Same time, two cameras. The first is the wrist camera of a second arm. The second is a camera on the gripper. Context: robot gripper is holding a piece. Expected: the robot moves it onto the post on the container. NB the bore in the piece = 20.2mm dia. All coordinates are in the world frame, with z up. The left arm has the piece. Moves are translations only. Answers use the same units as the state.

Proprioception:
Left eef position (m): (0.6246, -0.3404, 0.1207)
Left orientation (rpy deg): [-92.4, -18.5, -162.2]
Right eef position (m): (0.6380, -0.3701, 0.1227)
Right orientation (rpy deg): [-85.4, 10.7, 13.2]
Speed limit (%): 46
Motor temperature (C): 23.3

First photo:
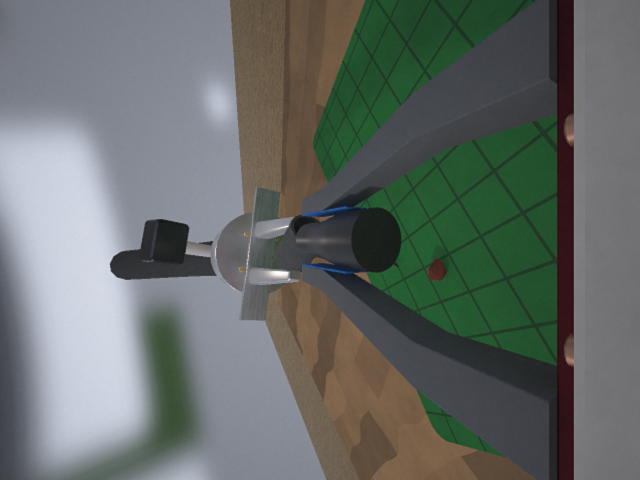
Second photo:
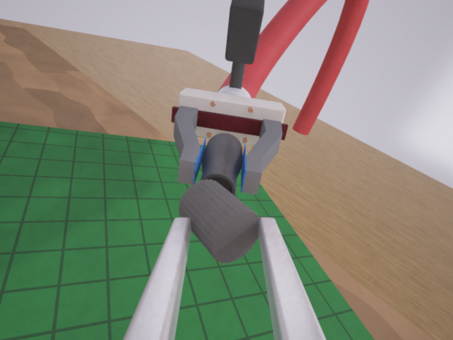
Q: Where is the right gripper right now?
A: (0.6380, -0.3701, 0.1227)
